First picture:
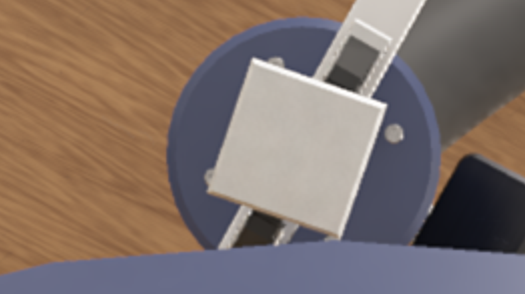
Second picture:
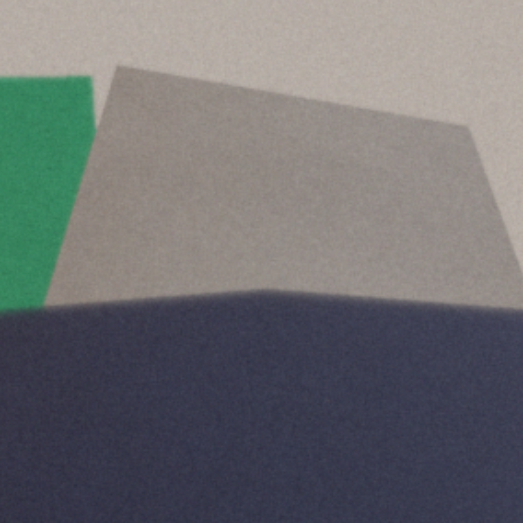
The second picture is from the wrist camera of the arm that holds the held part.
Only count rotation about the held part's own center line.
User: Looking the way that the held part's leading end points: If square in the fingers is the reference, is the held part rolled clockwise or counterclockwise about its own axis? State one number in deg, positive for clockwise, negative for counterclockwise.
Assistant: 10
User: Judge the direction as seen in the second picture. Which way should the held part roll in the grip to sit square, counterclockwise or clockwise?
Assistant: Counterclockwise
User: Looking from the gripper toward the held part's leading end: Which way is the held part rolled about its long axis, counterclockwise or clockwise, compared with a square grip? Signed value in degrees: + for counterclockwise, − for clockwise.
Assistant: -10
